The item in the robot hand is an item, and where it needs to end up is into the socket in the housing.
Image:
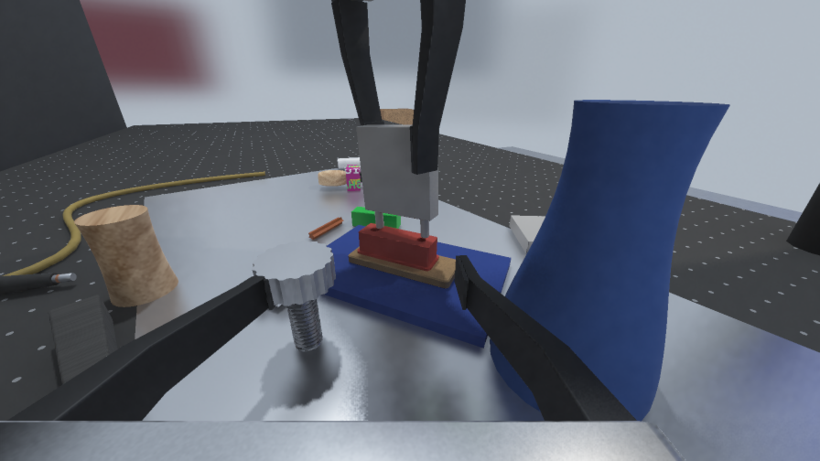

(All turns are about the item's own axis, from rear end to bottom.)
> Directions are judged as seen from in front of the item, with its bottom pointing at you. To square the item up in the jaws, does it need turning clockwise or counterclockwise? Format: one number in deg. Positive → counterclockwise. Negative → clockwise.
+24
